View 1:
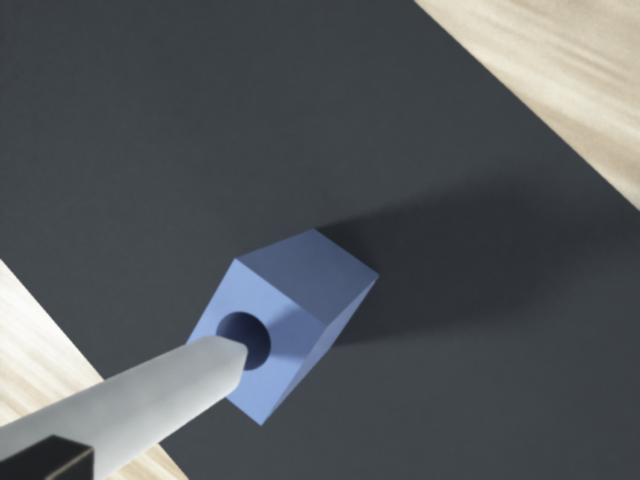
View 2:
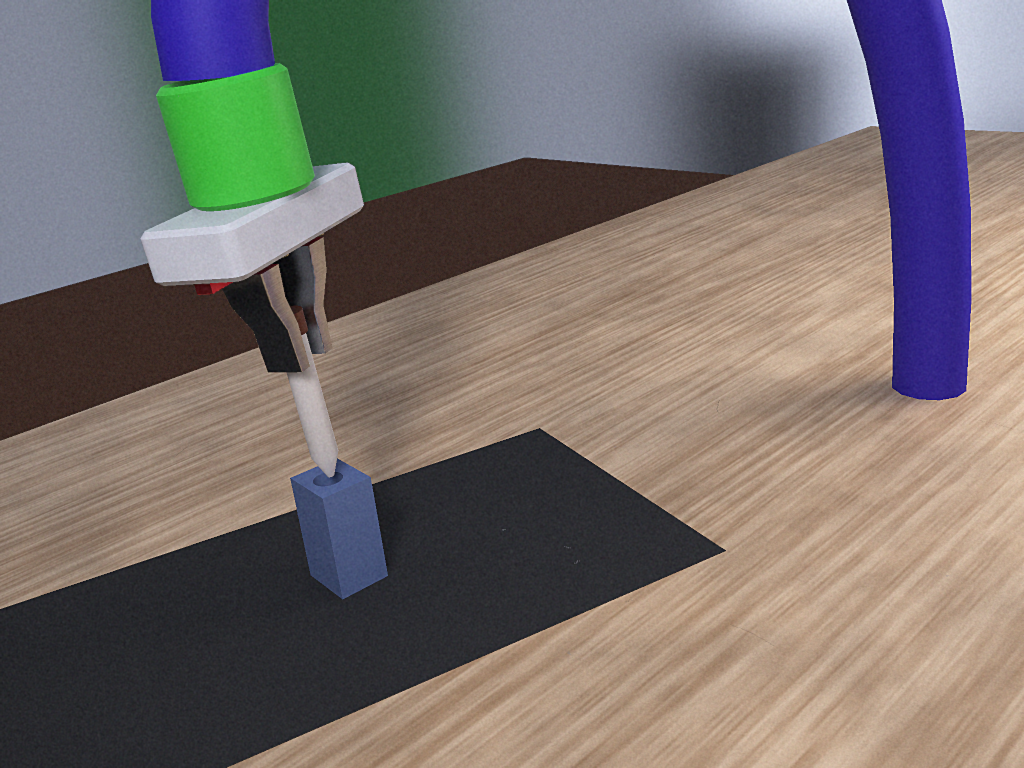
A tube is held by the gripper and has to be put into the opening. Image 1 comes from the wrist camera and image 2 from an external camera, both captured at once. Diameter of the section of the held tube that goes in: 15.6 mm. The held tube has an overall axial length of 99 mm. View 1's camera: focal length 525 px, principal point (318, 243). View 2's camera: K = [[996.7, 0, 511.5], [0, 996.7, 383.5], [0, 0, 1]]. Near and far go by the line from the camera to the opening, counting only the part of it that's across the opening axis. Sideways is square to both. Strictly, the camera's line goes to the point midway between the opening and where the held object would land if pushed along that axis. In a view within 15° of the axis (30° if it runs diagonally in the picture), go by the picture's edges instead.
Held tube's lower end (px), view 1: (241, 350)
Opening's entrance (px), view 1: (242, 341)
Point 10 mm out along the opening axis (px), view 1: (225, 353)
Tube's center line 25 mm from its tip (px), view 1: (189, 379)
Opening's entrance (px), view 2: (327, 478)
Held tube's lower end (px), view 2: (330, 475)
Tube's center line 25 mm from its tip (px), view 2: (319, 436)
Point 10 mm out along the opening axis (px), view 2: (324, 463)
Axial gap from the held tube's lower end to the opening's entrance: 2.0 mm
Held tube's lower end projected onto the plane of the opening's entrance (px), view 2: (331, 478)
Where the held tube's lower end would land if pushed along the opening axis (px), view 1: (244, 348)

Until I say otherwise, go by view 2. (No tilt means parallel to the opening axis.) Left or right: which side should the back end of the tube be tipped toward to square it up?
Right

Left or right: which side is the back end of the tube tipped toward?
Left

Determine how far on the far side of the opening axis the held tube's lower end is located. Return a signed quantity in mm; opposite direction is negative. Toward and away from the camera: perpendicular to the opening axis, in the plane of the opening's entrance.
-0.6

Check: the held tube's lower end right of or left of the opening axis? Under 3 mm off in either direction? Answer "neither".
neither

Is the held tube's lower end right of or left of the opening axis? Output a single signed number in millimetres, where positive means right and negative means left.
1.9

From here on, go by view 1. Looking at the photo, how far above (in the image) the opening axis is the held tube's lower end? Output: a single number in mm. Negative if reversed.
-1.8

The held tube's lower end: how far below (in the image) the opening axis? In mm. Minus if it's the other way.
1.8
